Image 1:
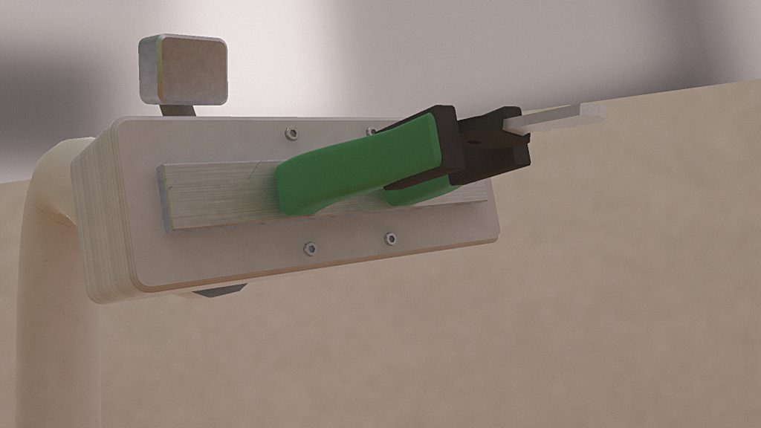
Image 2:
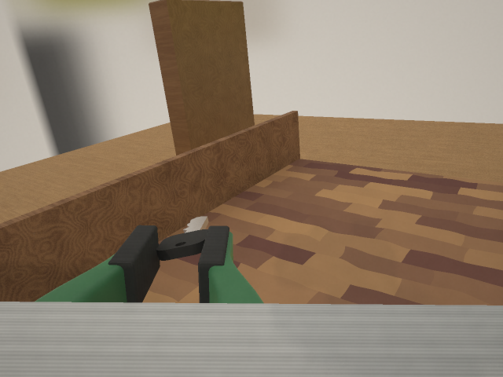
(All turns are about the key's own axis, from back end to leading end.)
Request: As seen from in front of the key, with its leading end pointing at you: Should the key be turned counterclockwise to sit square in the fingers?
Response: Yes

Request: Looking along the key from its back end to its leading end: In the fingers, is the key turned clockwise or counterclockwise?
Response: Counterclockwise

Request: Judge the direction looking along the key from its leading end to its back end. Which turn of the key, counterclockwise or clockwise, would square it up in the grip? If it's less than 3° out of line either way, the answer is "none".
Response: Counterclockwise
